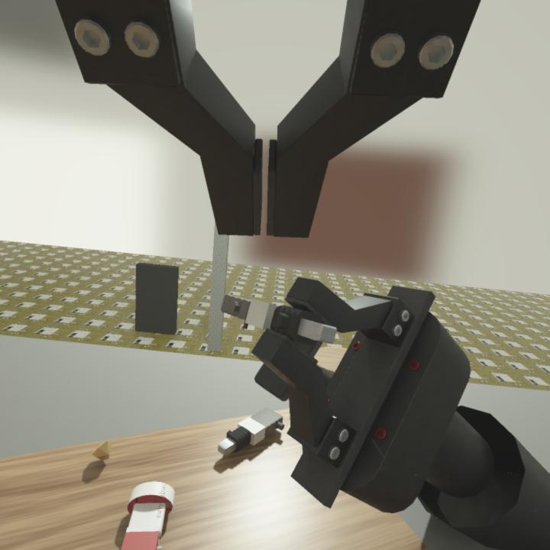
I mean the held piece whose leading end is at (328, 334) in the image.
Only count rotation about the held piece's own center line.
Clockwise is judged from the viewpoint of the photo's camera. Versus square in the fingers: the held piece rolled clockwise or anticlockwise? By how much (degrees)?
20.5° anticlockwise
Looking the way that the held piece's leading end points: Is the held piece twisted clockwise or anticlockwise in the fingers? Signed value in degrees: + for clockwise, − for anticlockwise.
20.5
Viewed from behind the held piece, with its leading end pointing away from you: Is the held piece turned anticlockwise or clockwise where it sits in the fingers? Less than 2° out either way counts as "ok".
Clockwise
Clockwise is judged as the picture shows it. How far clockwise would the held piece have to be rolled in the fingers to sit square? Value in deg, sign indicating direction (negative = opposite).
20.5
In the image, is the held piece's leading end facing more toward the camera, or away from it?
Toward
